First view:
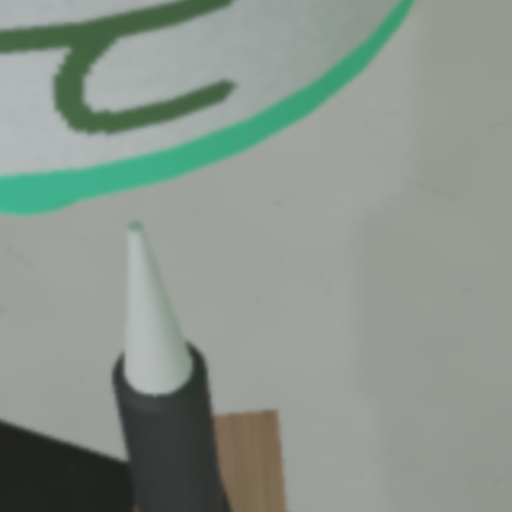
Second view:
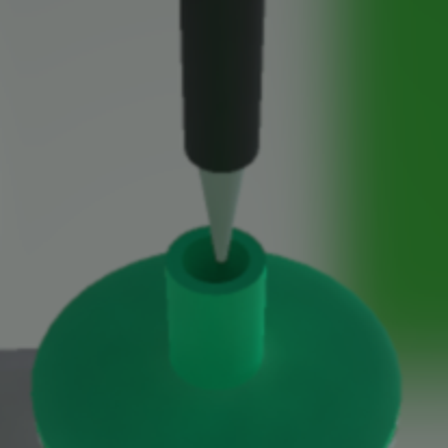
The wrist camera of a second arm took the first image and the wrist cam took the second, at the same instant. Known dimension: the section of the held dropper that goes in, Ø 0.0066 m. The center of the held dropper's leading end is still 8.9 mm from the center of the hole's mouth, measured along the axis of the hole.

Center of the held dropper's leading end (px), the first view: [135, 226]
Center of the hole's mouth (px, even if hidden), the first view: [26, 148]
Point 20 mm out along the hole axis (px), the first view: [37, 301]
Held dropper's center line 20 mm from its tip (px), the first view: [157, 365]
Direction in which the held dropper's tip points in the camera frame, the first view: [-0.16, -0.54, -0.82]
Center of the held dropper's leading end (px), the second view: [221, 257]
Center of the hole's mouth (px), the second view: [215, 259]
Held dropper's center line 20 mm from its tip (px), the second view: [221, 153]
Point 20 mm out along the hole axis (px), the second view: [215, 152]
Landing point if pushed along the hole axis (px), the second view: [221, 302]
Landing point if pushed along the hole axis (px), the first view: [135, 154]

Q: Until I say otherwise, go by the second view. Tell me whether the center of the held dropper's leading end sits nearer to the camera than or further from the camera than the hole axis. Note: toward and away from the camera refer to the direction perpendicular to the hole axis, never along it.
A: Nearer

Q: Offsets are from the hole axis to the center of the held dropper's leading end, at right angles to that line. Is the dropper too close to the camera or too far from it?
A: Too close

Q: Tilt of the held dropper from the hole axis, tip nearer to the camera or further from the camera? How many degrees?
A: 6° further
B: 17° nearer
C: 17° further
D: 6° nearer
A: A

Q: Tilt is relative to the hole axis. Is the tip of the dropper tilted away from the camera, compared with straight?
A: Yes

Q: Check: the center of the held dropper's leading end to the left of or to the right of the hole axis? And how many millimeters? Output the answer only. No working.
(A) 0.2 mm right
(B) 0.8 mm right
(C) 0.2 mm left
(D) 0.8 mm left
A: B

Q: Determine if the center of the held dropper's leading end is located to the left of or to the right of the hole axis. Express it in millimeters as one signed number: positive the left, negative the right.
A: -0.8
